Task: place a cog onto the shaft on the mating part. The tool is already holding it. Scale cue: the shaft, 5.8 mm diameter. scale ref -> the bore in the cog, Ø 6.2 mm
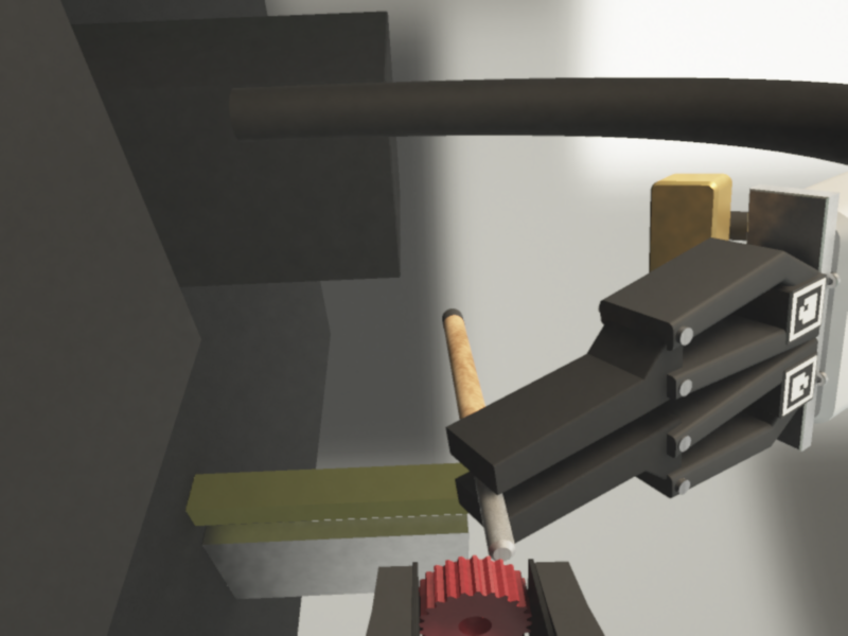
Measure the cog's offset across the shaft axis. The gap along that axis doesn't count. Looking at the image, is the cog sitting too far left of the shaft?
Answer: Yes
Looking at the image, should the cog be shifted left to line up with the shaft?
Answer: No
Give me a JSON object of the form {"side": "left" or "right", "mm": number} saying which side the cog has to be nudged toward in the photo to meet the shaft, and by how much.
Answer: {"side": "right", "mm": 7.4}
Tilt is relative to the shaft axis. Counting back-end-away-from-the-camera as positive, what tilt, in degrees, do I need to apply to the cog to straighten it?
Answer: -11 degrees
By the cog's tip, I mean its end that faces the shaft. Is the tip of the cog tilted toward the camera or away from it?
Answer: toward
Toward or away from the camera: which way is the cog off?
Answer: Toward the camera
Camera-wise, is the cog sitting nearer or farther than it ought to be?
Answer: nearer
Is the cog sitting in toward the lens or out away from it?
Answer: in
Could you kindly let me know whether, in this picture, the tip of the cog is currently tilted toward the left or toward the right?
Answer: The tip is tilted toward the right.
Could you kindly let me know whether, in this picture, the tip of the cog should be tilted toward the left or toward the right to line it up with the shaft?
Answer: The tip should be tilted toward the left.
